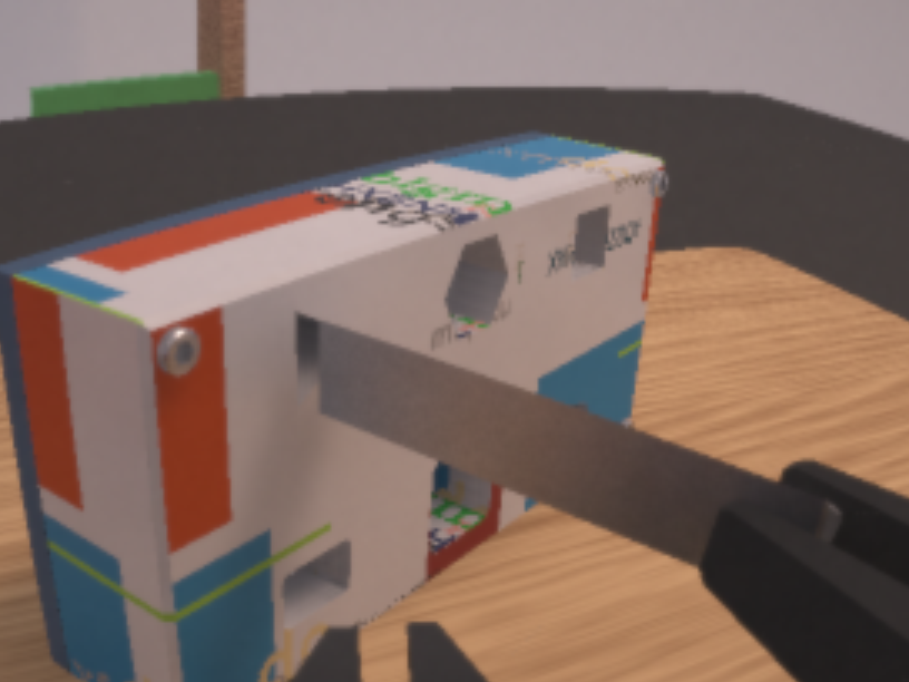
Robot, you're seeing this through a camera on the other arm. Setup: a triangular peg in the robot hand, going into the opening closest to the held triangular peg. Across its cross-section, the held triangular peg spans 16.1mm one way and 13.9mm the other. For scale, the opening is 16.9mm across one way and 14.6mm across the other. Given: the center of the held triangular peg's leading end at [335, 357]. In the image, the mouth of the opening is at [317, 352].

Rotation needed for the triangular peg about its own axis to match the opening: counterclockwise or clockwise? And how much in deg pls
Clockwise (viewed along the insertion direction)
0°

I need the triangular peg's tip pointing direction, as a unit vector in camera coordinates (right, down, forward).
[-0.77, -0.34, 0.53]

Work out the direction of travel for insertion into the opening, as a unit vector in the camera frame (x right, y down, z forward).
[-0.77, -0.34, 0.54]

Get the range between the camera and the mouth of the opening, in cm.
17.1 cm

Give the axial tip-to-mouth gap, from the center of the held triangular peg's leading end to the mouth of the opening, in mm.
3.8 mm

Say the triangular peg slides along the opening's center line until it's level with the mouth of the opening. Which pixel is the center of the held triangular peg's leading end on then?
[317, 351]

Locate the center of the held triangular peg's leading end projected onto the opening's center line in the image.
[334, 358]

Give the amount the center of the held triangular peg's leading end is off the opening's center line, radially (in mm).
0.2 mm
